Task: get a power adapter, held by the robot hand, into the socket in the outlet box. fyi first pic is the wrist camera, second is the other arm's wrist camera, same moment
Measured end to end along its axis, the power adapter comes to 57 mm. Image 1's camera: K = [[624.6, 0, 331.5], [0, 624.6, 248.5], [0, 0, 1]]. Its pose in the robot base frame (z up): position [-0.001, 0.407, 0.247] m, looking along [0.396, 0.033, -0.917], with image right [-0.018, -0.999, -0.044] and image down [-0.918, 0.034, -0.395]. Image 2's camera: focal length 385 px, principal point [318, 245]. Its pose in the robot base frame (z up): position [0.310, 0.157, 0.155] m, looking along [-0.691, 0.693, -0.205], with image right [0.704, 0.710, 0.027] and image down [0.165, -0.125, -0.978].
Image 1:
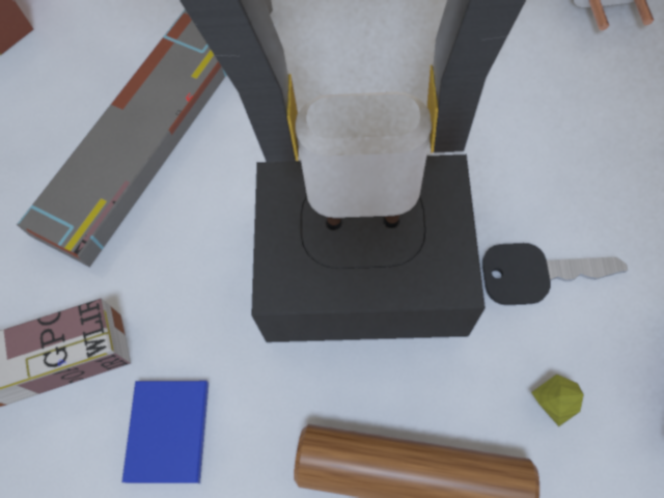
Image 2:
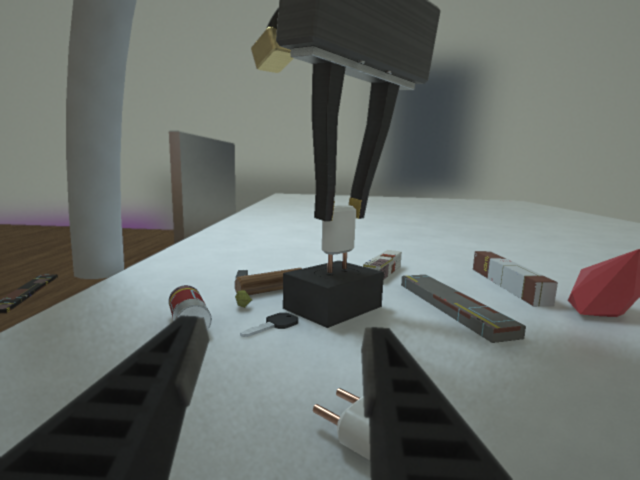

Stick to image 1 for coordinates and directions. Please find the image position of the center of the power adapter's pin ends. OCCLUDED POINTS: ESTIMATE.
[363, 218]
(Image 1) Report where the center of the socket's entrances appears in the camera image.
[362, 221]
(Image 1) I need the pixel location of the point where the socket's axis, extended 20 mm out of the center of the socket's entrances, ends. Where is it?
[362, 192]
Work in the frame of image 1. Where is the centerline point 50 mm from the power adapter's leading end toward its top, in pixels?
[363, 132]
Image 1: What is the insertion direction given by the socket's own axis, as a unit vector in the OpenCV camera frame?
[0.04, 0.40, 0.92]
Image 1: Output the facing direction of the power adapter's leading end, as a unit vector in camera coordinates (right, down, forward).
[0.05, 0.39, 0.92]
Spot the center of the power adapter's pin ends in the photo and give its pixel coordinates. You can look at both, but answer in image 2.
[337, 270]
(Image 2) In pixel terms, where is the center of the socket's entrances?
[337, 272]
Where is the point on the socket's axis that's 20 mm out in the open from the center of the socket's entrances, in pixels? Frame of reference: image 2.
[338, 250]
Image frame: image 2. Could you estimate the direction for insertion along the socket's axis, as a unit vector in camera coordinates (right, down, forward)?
[-0.03, 0.98, 0.21]
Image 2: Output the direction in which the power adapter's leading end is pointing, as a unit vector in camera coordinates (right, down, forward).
[-0.03, 0.98, 0.20]
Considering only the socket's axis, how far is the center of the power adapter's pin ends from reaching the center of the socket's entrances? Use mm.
2 mm
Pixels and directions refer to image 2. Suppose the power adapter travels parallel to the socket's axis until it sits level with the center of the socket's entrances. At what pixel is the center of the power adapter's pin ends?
[337, 272]
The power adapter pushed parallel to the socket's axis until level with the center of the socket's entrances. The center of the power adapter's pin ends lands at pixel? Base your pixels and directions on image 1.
[363, 221]
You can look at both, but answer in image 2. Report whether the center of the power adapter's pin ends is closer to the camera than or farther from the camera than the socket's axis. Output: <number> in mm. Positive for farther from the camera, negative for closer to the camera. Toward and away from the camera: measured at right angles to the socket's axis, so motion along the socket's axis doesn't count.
0
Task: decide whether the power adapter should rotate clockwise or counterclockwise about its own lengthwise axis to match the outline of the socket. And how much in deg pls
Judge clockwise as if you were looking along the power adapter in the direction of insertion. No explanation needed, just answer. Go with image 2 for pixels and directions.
0°
